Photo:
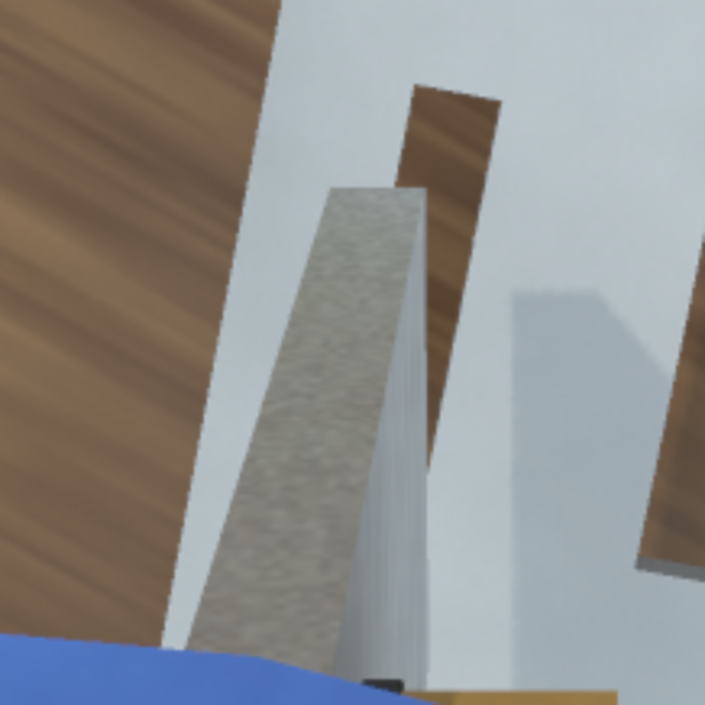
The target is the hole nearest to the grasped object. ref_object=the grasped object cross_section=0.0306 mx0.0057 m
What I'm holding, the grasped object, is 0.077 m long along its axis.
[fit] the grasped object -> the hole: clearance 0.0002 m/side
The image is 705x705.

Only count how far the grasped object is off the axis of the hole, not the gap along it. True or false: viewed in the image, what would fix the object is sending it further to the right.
True

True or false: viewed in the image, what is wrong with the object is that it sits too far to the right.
False

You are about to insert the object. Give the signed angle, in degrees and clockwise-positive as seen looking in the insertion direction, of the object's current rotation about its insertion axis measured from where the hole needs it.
-11°

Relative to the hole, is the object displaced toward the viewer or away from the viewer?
Away from the viewer
